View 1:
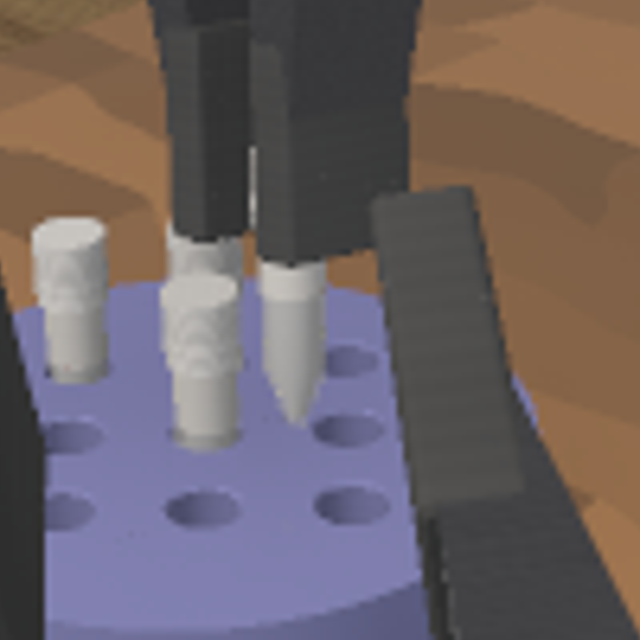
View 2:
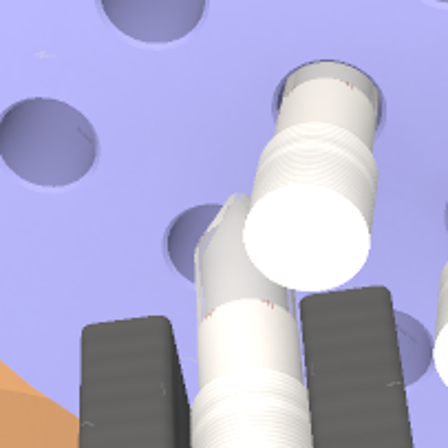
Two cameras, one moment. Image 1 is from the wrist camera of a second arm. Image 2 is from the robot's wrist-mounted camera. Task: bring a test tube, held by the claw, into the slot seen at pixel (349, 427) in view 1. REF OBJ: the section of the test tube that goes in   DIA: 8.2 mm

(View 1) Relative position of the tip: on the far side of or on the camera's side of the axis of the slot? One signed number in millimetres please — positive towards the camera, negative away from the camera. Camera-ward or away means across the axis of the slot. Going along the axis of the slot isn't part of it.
2
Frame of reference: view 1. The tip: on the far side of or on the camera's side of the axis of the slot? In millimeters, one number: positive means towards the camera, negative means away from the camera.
2
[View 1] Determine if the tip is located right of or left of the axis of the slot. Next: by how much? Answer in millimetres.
Left, 7 mm
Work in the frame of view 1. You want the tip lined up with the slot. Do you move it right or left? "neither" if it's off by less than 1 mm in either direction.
Right
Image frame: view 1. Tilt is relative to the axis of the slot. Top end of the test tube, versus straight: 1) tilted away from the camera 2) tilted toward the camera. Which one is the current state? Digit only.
1
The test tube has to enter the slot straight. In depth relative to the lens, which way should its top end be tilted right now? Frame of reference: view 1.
Toward the lens
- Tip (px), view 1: (297, 424)
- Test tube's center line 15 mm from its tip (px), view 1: (293, 311)
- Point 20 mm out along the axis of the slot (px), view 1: (343, 288)
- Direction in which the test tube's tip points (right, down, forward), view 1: [0.05, 0.99, 0.15]
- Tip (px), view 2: (239, 201)
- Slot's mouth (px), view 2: (216, 250)
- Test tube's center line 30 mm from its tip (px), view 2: (255, 447)
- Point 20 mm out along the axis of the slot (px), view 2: (184, 383)
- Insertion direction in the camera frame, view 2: [0.16, -0.49, 0.86]
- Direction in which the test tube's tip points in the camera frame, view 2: [-0.01, -0.59, 0.81]
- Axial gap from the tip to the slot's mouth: 2 mm
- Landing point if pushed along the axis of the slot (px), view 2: (241, 192)
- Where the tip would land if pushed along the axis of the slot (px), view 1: (297, 435)
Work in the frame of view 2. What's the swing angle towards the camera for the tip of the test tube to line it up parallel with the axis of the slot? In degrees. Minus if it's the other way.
-5
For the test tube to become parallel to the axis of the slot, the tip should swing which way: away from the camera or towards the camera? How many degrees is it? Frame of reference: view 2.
Away, 5°
